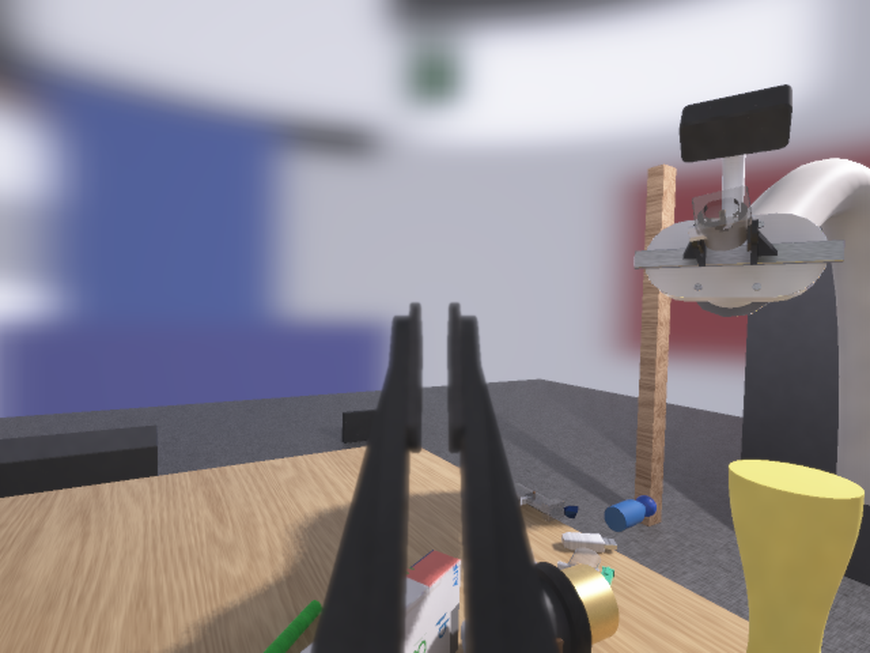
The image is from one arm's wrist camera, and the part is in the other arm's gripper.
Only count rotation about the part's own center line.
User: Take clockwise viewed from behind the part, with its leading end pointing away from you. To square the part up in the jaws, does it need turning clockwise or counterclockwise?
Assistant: counterclockwise
